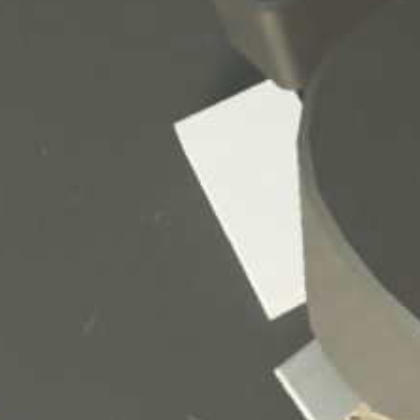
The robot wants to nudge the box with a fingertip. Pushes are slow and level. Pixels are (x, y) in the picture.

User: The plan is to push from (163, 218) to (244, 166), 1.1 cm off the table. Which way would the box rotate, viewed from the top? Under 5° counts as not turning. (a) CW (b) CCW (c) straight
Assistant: a
